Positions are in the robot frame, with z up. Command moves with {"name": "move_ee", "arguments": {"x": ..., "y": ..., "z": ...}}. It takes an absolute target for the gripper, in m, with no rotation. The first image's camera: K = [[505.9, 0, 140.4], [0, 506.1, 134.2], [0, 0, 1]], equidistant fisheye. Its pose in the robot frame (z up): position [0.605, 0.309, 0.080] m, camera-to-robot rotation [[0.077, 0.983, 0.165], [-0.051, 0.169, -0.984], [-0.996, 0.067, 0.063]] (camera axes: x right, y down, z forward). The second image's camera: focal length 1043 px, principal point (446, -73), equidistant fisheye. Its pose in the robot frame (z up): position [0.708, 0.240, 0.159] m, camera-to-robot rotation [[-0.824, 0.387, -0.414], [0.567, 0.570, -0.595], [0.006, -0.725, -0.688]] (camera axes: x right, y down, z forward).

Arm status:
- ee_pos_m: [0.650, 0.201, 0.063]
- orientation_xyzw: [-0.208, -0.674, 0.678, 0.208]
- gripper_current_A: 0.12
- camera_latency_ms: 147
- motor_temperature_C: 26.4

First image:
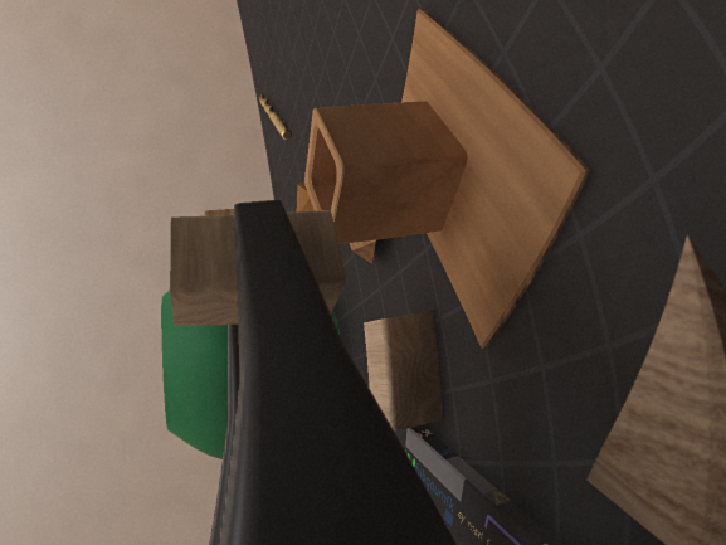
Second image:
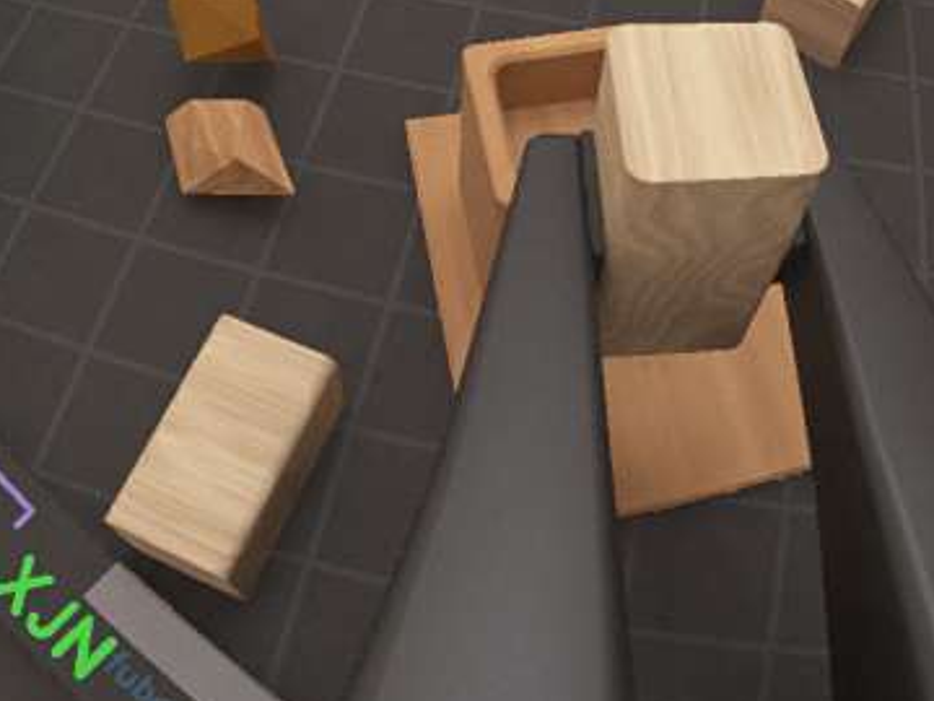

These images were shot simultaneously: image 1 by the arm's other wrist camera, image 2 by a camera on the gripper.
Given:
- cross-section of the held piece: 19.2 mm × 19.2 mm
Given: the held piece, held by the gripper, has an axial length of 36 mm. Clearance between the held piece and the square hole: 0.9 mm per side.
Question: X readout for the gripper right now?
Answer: 0.650 m
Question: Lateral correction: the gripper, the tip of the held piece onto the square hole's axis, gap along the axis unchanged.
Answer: {"name": "move_ee", "arguments": {"x": 0.637, "y": 0.171, "z": 0.063}}
